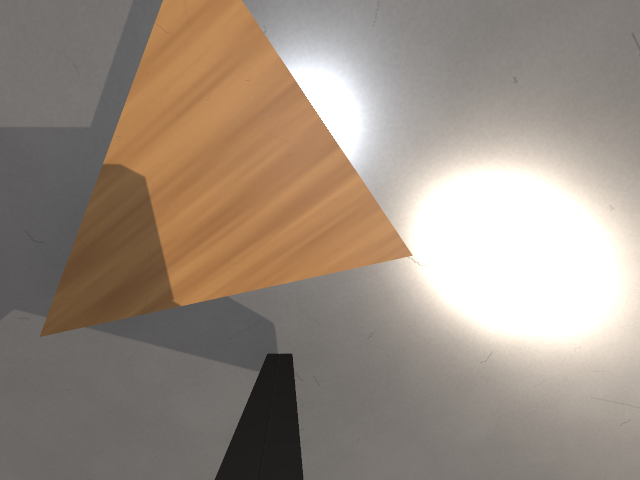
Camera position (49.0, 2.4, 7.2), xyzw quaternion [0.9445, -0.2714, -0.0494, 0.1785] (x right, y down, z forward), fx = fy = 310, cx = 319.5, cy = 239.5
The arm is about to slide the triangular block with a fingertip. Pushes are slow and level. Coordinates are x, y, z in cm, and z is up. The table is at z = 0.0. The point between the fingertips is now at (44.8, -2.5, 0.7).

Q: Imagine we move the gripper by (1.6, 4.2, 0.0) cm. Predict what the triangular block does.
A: It slides along with almost no turn.
